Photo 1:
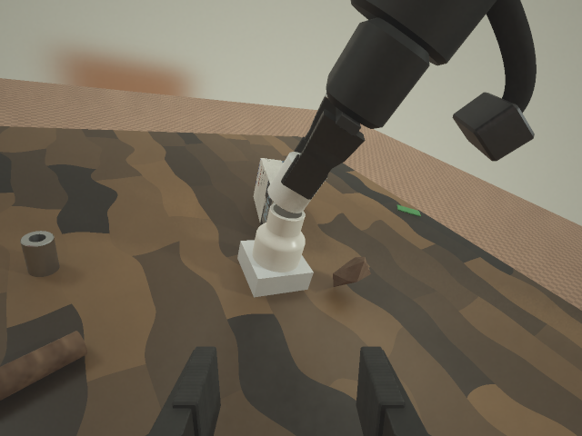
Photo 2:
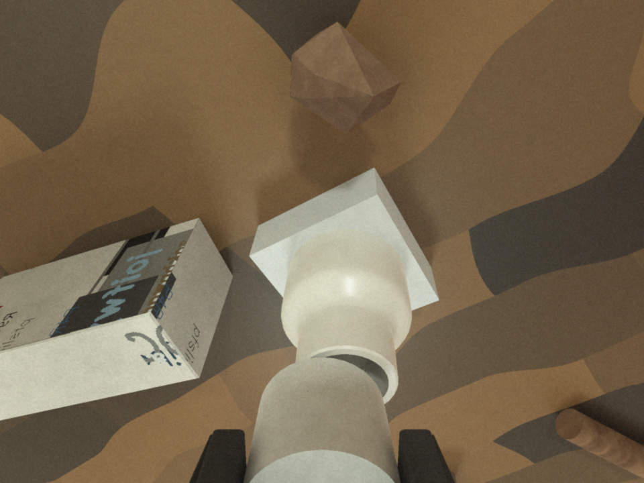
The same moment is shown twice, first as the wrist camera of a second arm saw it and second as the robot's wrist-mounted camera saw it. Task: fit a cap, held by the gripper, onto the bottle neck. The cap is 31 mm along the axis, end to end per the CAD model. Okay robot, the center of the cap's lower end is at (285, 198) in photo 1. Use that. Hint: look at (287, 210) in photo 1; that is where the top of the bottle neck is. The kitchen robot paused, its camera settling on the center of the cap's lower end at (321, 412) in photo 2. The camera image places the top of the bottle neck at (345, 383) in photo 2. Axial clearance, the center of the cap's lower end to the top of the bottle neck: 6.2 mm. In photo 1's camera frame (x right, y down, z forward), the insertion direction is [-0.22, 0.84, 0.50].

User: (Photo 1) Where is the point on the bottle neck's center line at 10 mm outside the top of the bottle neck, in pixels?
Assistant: (290, 198)
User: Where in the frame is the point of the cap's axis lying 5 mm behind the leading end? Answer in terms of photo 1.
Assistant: (289, 193)
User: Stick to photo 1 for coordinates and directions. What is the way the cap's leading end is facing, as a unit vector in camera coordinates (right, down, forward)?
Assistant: [-0.50, 0.70, 0.51]
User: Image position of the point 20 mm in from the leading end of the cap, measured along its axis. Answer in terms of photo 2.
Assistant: (321, 473)
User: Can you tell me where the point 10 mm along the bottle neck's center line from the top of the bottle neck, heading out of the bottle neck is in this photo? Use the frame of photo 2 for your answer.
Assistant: (345, 418)
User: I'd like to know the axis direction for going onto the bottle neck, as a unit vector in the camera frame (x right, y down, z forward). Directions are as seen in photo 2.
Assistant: [0.05, -0.56, 0.83]
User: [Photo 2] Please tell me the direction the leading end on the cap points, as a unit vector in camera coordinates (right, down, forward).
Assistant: [0.00, -0.28, 0.96]
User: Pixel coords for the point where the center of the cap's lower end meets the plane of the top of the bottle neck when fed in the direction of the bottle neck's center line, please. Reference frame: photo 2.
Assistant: (323, 392)
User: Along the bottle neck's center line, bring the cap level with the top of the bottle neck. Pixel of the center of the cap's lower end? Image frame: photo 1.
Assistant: (284, 205)
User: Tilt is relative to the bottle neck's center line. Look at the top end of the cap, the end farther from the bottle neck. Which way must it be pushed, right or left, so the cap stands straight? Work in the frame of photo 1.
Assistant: Left
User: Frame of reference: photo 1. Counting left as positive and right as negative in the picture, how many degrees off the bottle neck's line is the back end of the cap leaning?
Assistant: -18°
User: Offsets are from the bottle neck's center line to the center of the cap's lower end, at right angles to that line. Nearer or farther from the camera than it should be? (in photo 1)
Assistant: farther
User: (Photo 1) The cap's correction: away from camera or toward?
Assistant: Toward the camera.
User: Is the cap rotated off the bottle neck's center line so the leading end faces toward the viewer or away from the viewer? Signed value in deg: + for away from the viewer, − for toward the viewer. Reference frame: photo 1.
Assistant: +3
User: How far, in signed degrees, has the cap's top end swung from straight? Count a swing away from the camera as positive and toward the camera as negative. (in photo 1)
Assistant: -3°
